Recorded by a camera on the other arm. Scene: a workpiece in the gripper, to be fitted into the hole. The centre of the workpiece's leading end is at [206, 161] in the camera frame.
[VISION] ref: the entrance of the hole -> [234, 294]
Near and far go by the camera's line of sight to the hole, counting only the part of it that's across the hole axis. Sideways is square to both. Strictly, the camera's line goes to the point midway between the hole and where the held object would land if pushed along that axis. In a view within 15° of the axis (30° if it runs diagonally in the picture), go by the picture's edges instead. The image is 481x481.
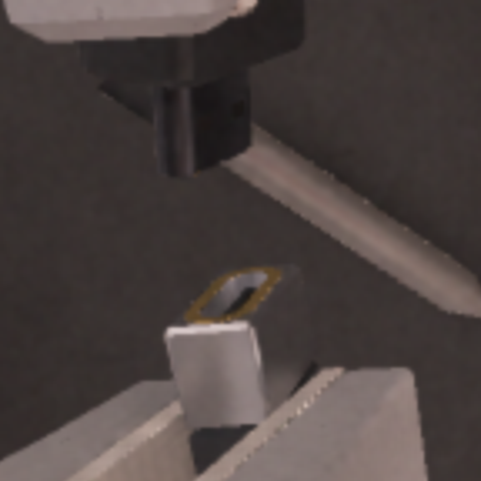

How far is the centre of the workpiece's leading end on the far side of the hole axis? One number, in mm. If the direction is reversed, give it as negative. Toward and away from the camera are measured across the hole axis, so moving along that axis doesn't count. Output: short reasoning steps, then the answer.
Leading end at [206, 161], hole at [234, 294]
Gap along the axis ≈ 13.3 mm
Pushed straight in, it lands at [244, 342]
Its miss has a component of 49.1 px nearer to the camera
Scale that way ≈ 4.91 px/mm
Offset = 49.1 / 4.91 = 10.0 mm
Answer: -10.0

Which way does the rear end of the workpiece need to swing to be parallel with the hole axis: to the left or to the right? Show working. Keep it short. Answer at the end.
Leading end at [206, 161]
10 mm back along its center line: [198, 14]
If it were straight, that would be at [175, 14]
The difference has a component of 22.3 px to the right
At about 17.33 px/mm, that's 22.3 / 17.33 = 1.3 mm
Its rear end leans asin(1.3 / 10) = 7° that way, so its leading end points to the left
Answer: left

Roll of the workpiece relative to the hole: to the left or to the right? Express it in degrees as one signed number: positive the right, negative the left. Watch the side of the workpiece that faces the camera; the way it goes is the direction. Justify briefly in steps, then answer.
Across its leading end, its midline runs from [189, 158] to [224, 164]
Matched to the hole, that would run from [186, 160] to [226, 162]
So it's rolled about 14° to the left
Answer: -14

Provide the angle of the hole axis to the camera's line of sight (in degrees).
70°

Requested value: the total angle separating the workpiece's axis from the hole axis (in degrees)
8°

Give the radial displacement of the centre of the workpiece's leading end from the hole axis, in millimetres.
10.0 mm
